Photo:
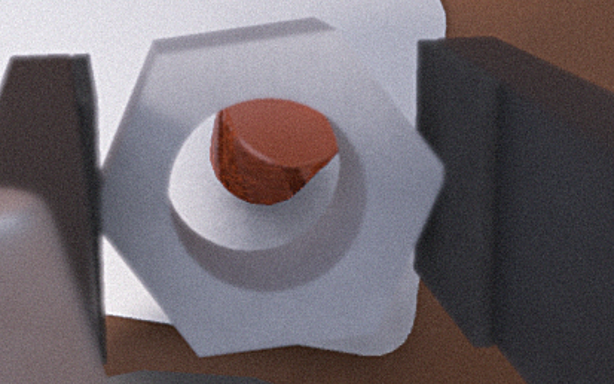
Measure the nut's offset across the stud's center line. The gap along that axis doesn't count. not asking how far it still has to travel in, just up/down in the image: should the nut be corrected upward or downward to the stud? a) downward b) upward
b

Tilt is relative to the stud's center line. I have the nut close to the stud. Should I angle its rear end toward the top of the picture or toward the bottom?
Top

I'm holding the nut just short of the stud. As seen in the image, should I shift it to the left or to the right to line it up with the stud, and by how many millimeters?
To the right, 6.3 mm

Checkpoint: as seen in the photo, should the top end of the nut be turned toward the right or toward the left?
left

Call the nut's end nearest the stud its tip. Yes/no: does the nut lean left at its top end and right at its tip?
no

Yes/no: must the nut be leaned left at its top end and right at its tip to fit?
yes
